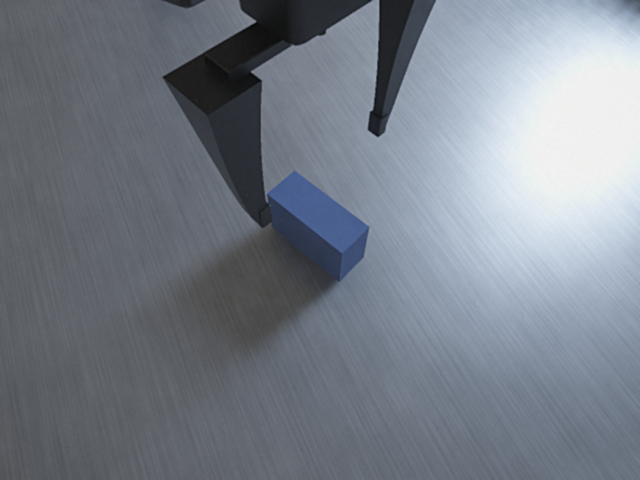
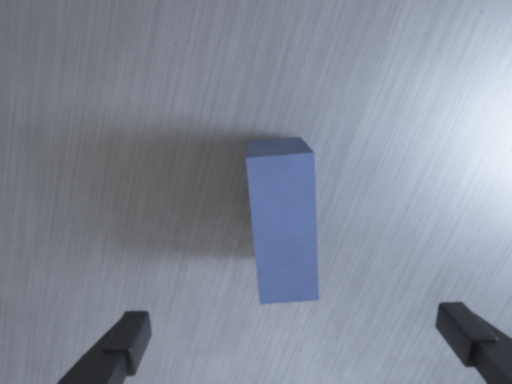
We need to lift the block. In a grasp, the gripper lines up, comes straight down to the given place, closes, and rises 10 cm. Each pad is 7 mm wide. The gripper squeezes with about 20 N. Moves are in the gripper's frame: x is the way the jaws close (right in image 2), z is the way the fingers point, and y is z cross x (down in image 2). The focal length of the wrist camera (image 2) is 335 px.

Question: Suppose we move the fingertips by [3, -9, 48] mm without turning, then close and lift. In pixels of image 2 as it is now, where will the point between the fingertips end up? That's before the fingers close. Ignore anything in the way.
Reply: [288, 231]

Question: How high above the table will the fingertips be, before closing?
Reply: 50 mm

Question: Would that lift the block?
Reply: No.
